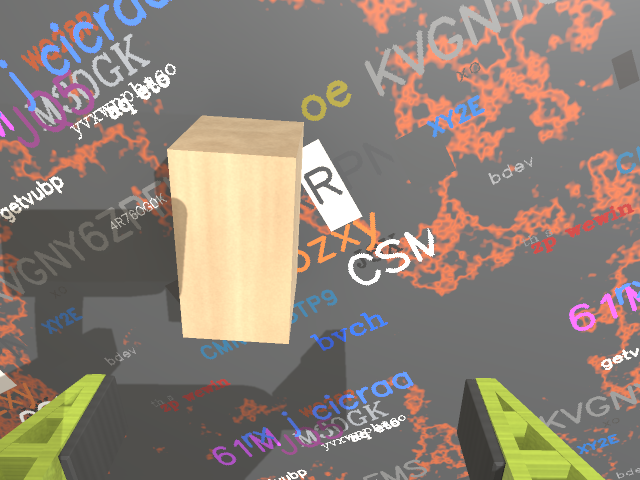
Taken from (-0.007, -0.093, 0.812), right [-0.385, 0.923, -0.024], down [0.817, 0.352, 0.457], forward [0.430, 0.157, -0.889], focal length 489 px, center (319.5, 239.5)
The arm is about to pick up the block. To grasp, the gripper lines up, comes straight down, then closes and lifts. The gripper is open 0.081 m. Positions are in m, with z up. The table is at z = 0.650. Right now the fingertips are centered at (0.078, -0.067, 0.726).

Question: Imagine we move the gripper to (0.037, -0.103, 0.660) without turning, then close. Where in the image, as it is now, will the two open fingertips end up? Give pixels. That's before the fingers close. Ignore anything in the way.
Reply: (116, 121) and (376, 120)

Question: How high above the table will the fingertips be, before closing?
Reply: 0.010 m

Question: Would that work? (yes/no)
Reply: yes

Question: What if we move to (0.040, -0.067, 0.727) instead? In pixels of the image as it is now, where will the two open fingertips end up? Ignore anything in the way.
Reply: (159, 283) and (557, 285)

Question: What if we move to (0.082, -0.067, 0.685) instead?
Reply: (169, 313) and (425, 315)

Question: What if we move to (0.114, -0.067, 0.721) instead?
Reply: (102, 475) and (391, 479)
